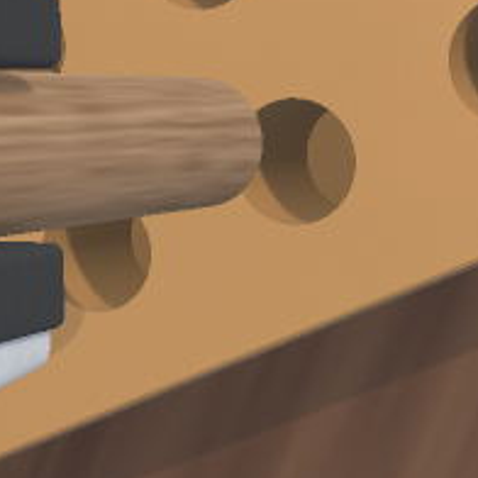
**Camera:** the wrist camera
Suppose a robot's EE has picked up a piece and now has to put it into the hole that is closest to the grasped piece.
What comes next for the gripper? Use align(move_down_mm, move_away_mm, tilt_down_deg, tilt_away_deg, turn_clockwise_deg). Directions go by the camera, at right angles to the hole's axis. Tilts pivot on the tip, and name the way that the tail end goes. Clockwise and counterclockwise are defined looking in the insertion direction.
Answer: align(2.8, -2.0, 0, 0, 0)
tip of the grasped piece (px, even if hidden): (204, 142)
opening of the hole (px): (293, 161)
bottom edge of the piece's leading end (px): (208, 197)
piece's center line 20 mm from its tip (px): (126, 146)
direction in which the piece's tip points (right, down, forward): [0.48, 0.01, 0.88]
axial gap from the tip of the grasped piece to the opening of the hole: 23 mm
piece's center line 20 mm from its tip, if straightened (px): (126, 146)
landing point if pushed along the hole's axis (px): (275, 138)
